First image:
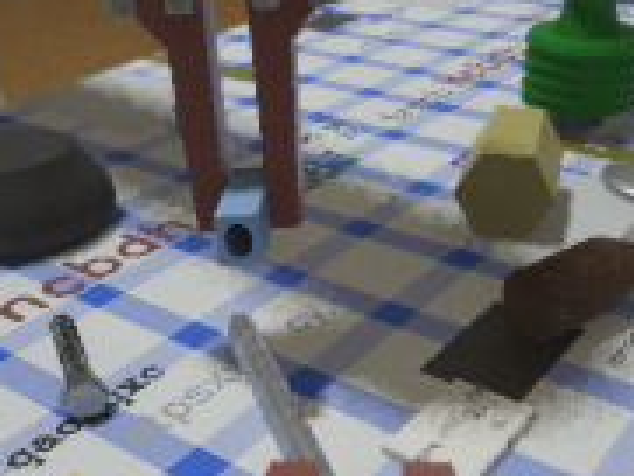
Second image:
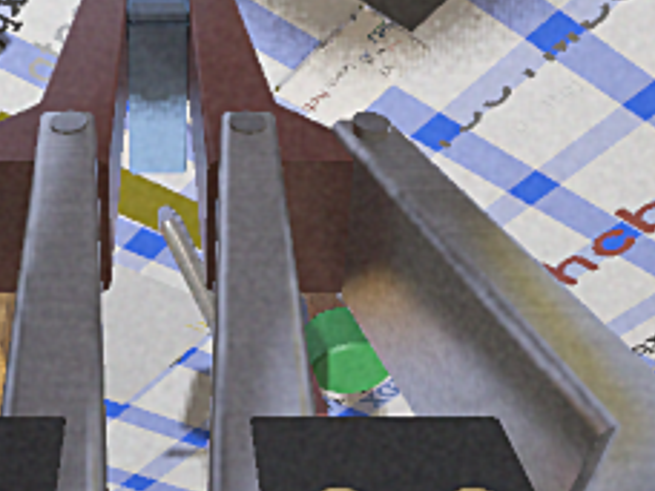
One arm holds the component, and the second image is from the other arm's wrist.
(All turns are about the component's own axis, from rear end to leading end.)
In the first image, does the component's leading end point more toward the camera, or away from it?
away

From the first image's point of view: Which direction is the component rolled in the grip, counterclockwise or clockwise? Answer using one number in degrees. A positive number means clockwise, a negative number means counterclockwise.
18
